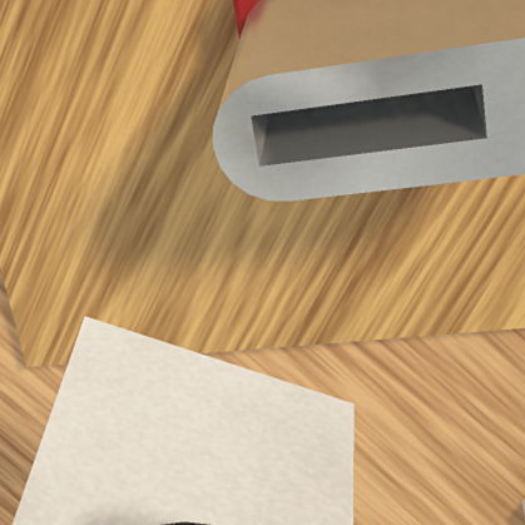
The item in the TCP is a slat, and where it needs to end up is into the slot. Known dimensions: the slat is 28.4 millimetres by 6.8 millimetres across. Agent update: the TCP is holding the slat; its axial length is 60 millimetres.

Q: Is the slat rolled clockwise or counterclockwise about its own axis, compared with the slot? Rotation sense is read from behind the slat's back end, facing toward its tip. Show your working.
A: Across its tip, its midline runs from (77, 340) to (342, 427)
Matched to the slot, that would run from (77, 391) to (349, 374)
So it's rolled about 27° clockwise
So: Clockwise
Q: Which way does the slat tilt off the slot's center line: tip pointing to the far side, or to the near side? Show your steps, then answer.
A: If it were straight, the slat would be seen about 33° from end-on
It's seen about 38° from end-on
Its back end leans 38 - 33 = 5° to the far side, so its tip points to the near side
So: Near side
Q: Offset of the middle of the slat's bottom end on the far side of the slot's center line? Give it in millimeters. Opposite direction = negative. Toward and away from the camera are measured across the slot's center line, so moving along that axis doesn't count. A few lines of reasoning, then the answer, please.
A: Tip at (208, 383), slot at (366, 126)
Gap along the axis ≈ 44.6 mm
Pushed straight in, it lands at (244, 207)
Its miss has a component of 90.9 px to the far side
Scale that way ≈ 7.01 px/mm
Offset = 90.9 / 7.01 = 13.0 mm
So: 13.0
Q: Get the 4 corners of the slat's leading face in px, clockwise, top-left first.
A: (85, 315), (354, 402), (330, 450), (69, 364)
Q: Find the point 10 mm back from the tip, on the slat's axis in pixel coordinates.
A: (197, 447)
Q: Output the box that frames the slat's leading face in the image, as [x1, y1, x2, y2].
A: [69, 315, 354, 450]
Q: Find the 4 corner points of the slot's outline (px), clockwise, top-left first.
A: (250, 115), (482, 84), (487, 138), (259, 166)
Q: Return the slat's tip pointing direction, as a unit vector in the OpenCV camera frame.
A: [0.22, -0.49, 0.84]
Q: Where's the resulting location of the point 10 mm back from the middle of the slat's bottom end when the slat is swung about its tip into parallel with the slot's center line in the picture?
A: (197, 439)
